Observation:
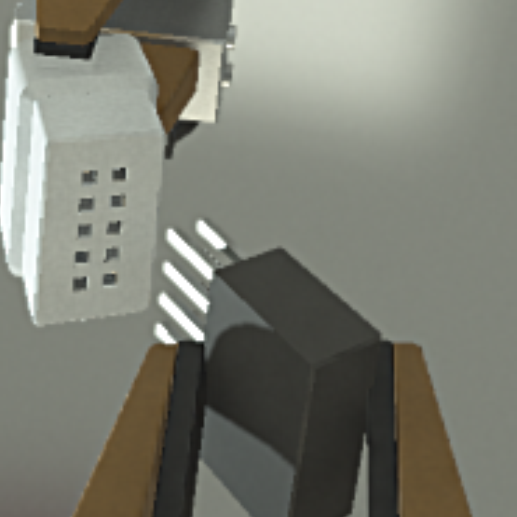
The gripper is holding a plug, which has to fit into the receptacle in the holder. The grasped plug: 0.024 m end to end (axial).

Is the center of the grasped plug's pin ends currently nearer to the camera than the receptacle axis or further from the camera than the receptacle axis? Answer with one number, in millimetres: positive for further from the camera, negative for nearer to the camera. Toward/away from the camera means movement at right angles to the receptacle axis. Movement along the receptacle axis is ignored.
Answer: -5.8
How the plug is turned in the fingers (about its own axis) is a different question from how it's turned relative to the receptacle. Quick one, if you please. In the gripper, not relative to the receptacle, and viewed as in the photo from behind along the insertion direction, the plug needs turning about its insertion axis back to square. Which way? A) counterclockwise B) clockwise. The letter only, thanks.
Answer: A
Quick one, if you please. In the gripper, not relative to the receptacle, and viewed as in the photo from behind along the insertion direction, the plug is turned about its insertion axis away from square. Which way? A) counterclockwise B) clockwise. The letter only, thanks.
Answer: B
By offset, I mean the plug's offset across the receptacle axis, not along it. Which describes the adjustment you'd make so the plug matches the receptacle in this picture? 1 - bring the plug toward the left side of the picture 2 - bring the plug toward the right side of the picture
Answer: 1
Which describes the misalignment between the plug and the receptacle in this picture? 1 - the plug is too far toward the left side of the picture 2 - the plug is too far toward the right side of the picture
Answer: 2
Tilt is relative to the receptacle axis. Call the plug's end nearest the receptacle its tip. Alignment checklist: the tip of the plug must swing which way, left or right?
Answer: right
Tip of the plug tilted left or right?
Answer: Left
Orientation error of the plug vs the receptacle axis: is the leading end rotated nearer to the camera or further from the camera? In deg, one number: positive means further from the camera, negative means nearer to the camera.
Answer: -7
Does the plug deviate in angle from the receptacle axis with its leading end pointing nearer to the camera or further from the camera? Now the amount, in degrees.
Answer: 7 degrees nearer
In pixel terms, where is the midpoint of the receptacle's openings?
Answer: (100, 230)
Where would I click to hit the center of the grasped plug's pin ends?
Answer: (180, 290)
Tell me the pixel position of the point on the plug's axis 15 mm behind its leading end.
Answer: (269, 379)
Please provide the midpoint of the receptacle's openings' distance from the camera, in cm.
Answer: 15.9 cm
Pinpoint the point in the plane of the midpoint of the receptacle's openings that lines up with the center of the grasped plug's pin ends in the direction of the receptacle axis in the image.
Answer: (135, 169)
